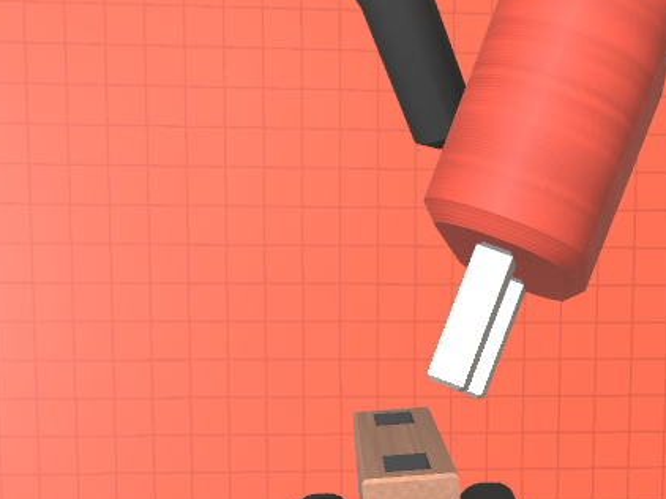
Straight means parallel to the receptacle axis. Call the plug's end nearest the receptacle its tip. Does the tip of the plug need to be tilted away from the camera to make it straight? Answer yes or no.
yes

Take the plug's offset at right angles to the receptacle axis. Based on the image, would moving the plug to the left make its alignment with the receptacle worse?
No

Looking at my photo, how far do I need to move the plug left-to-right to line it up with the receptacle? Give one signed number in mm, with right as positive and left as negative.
-7.0 mm

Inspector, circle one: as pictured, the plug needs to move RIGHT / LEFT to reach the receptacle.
Left

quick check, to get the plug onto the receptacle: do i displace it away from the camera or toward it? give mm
toward the camera, 5.9 mm

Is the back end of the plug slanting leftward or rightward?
It slants rightward.

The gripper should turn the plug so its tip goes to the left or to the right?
So the tip goes to the right.

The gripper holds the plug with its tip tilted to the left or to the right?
The tip is tilted to the left.
